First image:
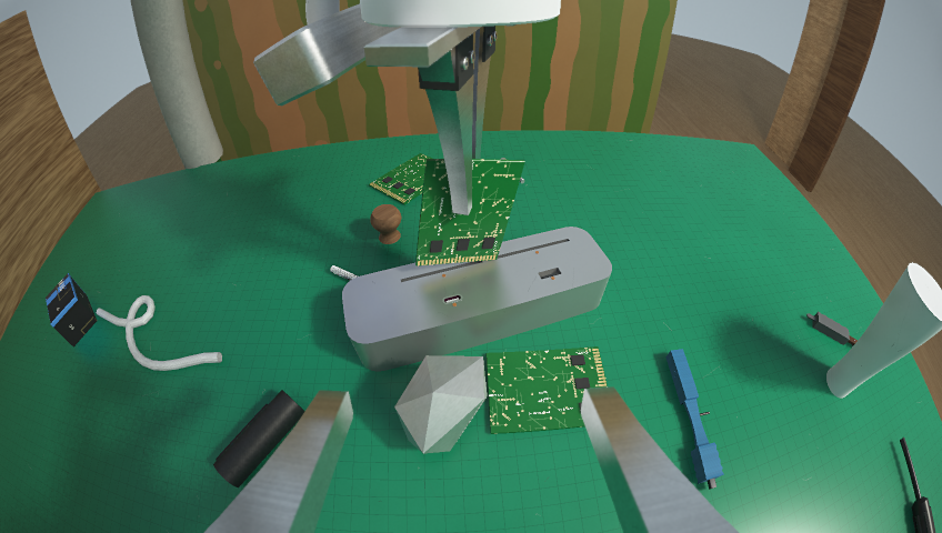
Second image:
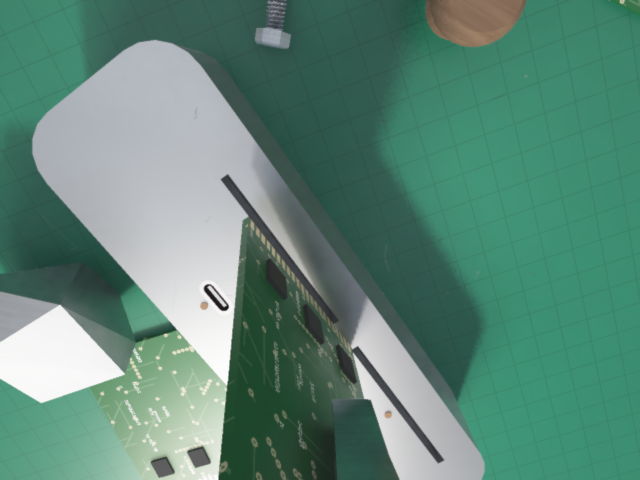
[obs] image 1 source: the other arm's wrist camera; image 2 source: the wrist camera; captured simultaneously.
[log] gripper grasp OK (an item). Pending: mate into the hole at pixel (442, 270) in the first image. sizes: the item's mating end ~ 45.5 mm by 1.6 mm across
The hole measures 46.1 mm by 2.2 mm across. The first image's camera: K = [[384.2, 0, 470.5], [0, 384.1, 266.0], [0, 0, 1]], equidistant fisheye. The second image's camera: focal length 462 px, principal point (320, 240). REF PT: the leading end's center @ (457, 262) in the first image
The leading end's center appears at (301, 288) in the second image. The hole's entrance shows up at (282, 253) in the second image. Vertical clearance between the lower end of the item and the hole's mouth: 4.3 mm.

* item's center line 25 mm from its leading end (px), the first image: (464, 226)
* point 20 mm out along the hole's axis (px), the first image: (439, 244)
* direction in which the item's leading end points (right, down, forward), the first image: [-0.16, 0.70, 0.69]
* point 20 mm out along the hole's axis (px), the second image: (276, 288)
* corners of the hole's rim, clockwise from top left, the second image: (220, 179), (227, 173), (339, 320), (332, 325)
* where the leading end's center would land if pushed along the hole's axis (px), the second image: (302, 281)
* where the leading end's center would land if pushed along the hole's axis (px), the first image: (457, 267)
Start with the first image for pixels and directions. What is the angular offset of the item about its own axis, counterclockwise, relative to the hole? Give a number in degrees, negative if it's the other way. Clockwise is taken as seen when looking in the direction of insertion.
-2
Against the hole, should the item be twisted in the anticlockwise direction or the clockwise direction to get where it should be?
anticlockwise
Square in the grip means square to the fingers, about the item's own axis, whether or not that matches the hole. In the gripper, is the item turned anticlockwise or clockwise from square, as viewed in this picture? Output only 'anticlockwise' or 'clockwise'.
anticlockwise
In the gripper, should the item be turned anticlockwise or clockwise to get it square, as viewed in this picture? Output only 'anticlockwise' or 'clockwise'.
clockwise
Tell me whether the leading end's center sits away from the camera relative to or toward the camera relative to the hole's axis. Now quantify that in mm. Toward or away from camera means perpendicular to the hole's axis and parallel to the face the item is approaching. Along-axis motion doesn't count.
away, 2 mm
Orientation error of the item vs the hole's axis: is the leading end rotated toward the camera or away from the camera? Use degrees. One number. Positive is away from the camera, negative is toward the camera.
-2
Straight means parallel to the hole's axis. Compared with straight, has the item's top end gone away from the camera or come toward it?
Away
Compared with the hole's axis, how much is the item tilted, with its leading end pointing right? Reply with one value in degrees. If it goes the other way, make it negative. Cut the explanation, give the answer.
-11
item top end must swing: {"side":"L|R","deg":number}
{"side":"L","deg":11}
